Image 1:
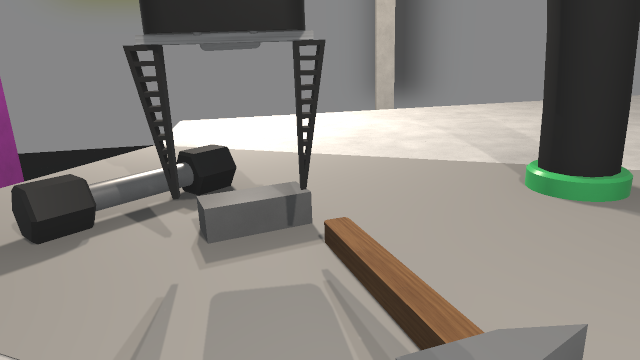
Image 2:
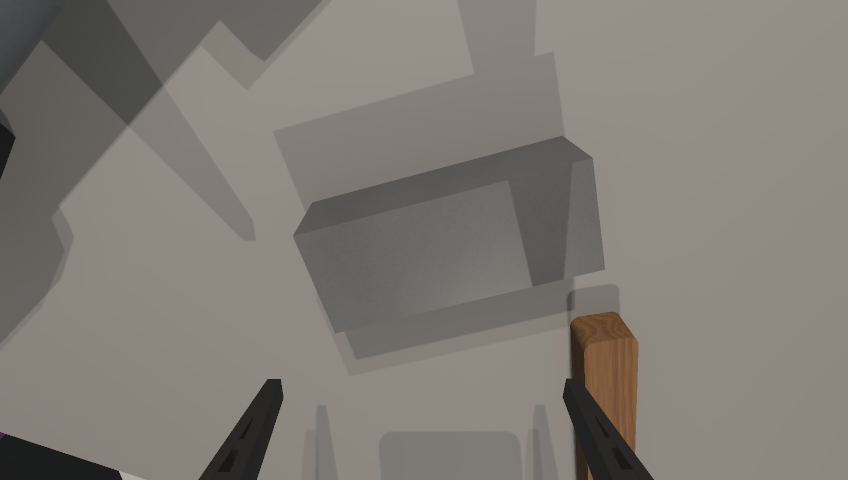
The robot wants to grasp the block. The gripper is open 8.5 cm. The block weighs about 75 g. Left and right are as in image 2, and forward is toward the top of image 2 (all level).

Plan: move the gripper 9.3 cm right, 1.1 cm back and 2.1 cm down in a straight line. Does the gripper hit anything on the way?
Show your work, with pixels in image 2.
Path of the gripper's tip: (424, 388) to (683, 365)
Height above the table: 4.1 cm to 2.0 cm
Nothing is in the way.
Answer: No.
